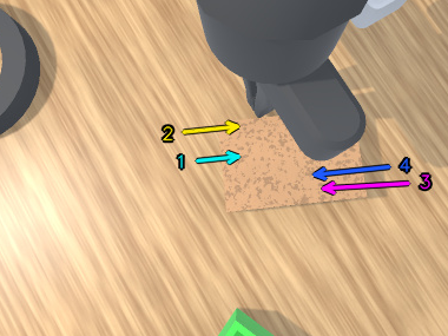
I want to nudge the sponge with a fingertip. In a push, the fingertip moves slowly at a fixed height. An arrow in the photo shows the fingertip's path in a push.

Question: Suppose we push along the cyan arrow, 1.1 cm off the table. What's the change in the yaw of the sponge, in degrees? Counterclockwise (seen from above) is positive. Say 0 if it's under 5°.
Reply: 0
